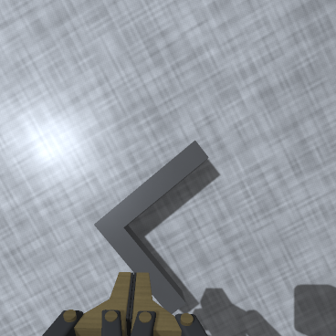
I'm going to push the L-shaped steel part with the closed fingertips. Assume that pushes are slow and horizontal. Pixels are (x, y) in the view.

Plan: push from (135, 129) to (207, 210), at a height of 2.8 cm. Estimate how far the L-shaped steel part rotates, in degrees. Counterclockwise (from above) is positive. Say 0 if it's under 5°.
-51
